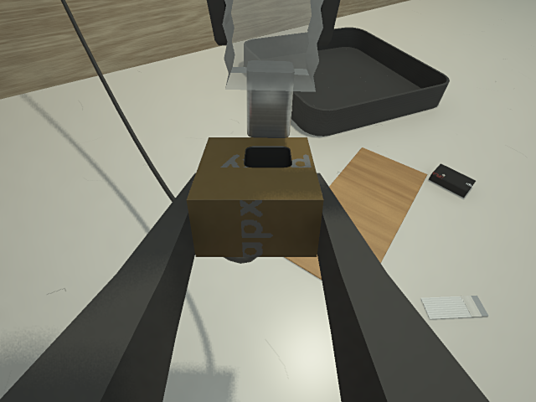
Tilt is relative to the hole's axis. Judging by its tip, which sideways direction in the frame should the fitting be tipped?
Right
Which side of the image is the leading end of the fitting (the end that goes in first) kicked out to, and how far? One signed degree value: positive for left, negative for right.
1.6°
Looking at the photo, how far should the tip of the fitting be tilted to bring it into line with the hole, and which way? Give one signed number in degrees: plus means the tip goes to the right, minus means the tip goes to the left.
1.6°
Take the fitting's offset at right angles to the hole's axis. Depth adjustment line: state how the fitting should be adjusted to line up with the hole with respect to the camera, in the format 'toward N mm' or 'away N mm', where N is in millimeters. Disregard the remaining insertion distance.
toward 7 mm
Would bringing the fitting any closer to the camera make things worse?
No
